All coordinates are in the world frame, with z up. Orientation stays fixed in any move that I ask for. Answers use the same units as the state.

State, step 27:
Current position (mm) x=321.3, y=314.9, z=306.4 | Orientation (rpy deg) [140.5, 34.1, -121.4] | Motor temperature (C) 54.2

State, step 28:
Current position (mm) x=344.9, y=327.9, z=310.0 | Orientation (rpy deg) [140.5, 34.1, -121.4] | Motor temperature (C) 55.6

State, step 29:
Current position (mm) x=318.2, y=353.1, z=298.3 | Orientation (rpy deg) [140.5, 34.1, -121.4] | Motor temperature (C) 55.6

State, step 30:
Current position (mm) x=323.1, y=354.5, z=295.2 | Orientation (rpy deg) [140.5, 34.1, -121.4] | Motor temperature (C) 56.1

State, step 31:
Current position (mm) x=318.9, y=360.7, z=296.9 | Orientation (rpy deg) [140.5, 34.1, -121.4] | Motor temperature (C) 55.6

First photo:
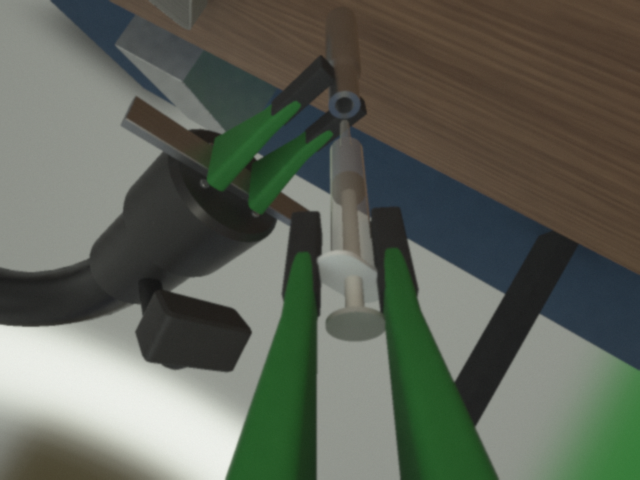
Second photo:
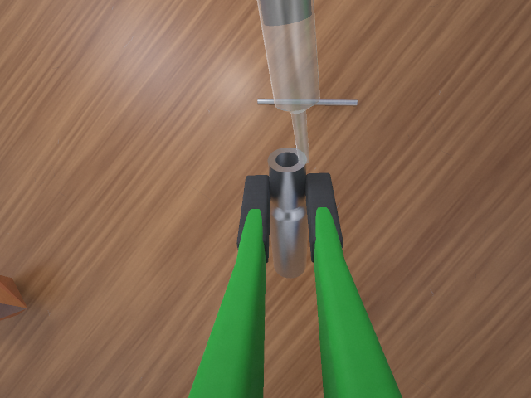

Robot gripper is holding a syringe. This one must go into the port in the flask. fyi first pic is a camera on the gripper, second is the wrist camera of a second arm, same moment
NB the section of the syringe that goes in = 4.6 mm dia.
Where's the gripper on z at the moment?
296.9
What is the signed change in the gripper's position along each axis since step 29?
x=0.7, y=7.6, z=-1.4
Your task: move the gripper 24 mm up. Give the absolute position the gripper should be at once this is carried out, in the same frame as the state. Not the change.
x=318.9, y=360.7, z=320.9
